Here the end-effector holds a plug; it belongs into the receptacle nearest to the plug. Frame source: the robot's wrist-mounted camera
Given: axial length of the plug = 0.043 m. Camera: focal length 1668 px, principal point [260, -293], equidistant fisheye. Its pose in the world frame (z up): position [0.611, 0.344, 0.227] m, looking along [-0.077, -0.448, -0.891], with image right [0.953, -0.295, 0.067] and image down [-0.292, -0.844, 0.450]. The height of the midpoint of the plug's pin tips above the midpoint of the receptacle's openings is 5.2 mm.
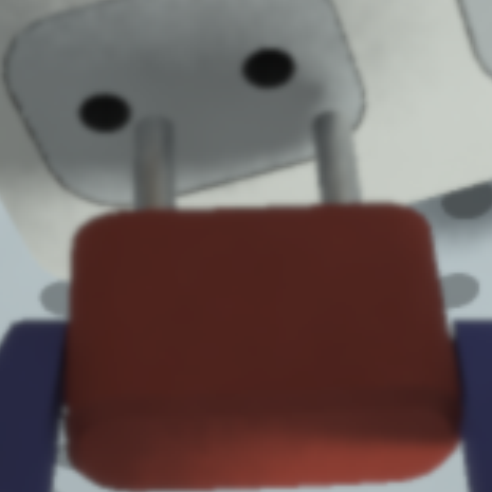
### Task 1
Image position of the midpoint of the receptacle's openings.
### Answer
[186, 91]
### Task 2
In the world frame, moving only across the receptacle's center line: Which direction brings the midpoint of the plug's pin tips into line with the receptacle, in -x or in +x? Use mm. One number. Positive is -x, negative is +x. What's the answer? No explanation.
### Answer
5.5
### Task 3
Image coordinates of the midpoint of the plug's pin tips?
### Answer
[243, 124]
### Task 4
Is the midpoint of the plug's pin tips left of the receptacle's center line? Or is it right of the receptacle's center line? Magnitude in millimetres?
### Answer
right, 5.9 mm
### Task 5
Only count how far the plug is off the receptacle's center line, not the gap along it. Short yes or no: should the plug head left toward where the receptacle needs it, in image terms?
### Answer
Yes
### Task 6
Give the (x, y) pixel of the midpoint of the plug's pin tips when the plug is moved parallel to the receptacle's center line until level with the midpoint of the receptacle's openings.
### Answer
[240, 93]
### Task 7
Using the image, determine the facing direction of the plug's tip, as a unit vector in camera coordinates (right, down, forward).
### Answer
[-0.05, -0.49, 0.87]
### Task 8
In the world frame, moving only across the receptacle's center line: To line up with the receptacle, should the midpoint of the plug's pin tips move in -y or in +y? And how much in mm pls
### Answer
+y, 2.4 mm
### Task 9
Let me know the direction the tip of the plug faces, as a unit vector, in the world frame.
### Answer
[0.03, 0.04, -1.00]
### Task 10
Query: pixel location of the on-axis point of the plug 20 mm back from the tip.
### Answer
[252, 262]
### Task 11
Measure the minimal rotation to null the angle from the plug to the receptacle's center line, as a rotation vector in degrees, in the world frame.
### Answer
[-2, 1, 0]
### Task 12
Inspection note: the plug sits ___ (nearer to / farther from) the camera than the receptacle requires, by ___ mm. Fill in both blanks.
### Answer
Farther from, 0.8 mm
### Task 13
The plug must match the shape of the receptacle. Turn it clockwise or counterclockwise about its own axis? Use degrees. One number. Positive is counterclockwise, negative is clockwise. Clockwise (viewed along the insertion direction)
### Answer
17.5
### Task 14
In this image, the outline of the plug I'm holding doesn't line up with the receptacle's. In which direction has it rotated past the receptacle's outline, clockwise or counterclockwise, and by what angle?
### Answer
Clockwise, 17.5°.
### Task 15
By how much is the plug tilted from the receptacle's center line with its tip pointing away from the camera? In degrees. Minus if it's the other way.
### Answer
-2.5
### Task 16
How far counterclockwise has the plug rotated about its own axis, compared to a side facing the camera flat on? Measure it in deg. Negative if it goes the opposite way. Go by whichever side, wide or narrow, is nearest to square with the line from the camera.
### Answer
-2.9
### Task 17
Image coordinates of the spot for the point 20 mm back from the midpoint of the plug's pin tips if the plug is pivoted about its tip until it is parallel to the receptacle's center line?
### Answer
[255, 256]
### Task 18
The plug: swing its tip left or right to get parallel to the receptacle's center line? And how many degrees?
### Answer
left, 0.8°
